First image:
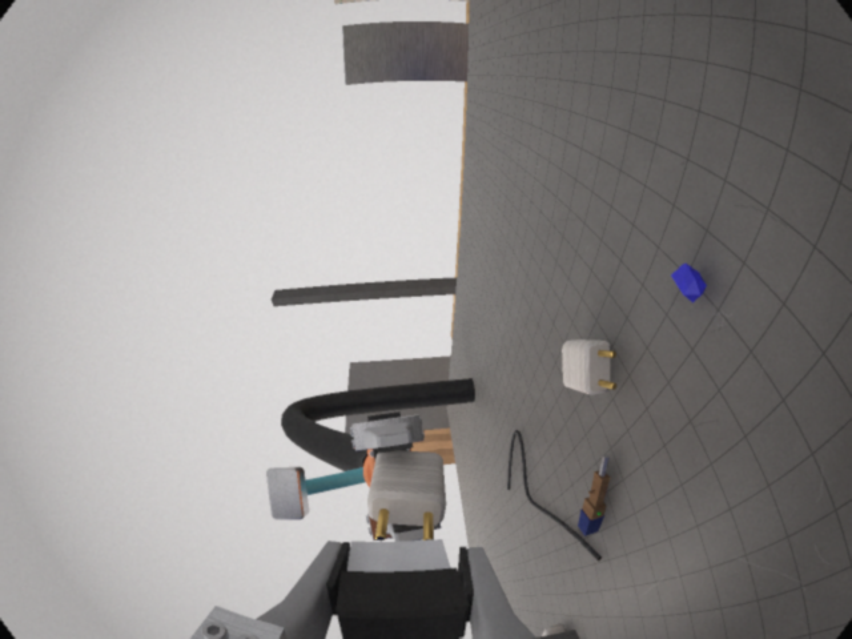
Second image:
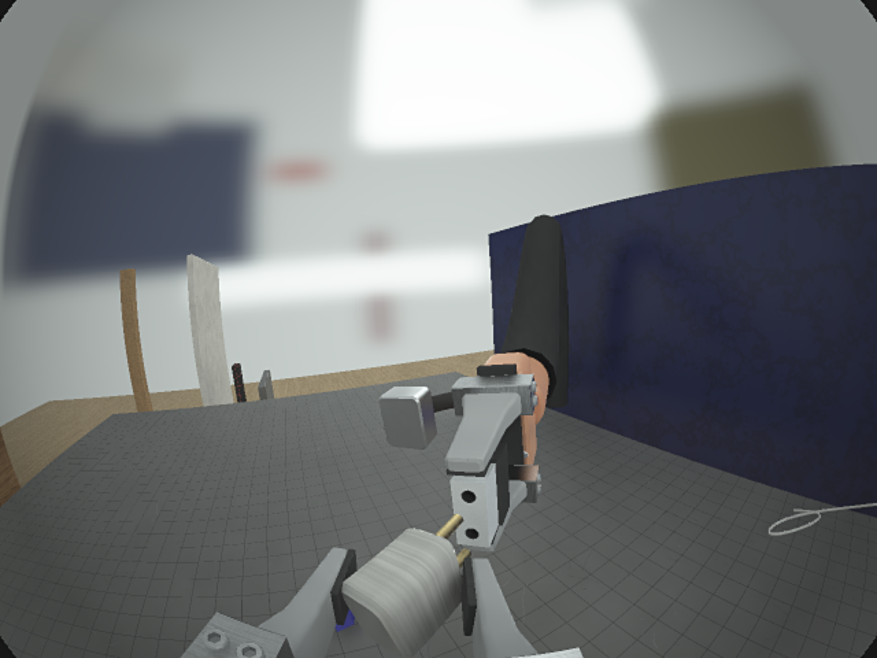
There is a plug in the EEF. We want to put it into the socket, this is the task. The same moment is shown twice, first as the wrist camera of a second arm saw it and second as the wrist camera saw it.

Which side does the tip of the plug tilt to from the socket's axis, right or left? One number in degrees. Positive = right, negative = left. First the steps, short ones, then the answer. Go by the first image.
Tip at x=404, y=540
50 mm back along its center line: x=409, y=465
If it were straight, that would be at x=398, y=484
The difference has a component of 11.6 px right
At about 1.91 px/mm, that's 11.6 / 1.91 = 6.1 mm
Its back end leans asin(6.1 / 50) = 7° that way, so its tip points left
So: -7

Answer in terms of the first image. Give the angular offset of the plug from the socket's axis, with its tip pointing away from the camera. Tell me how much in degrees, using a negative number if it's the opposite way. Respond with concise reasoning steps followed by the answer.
Tip at x=404, y=540
50 mm back along its center line: x=409, y=465
If it were straight, that would be at x=398, y=484
The difference has a component of 19.7 px towards the camera
At about 1.64 px/mm, that's 19.7 / 1.64 = 12.0 mm
Its back end leans asin(12.0 / 50) = 14° that way, so its tip points away from the camera
So: 14

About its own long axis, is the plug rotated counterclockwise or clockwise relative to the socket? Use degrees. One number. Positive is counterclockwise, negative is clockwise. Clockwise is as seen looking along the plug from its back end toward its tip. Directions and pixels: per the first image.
3

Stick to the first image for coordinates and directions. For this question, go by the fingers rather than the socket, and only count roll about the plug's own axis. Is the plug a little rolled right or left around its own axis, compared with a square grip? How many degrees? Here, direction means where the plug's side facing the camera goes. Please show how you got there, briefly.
Across its tip, its midline runs from x=375, y=537 to x=433, y=541
Square in the fingers, that would run from x=376, y=542 to x=433, y=537
So it's rolled about 17° right
So: 17° right

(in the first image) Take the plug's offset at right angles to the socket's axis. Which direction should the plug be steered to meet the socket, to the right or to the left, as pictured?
It should be steered to the left.

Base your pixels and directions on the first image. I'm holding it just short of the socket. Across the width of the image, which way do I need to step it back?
To the left.

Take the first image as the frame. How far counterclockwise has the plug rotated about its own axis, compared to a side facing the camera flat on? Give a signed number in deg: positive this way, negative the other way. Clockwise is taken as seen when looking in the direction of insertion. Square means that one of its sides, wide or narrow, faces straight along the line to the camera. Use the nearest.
0
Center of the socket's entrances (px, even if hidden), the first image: x=397, y=555
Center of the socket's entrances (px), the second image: x=470, y=515
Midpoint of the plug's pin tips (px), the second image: x=463, y=535
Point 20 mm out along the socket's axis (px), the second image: x=453, y=545
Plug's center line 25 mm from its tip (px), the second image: x=424, y=578
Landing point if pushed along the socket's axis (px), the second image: x=470, y=522
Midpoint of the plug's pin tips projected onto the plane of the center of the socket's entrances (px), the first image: x=406, y=554

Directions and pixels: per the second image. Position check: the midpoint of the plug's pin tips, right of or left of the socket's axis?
Right

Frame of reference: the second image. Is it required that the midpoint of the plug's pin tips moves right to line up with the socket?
No
